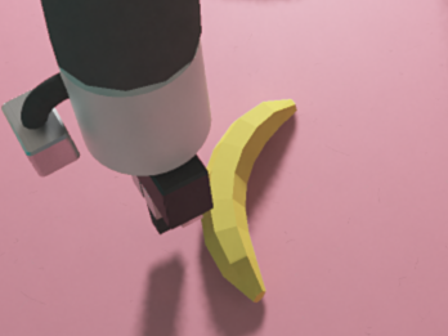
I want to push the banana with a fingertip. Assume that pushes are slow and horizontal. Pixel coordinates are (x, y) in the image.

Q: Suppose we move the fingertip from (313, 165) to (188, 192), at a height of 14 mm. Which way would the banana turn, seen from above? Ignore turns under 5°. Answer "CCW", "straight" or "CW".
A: CCW
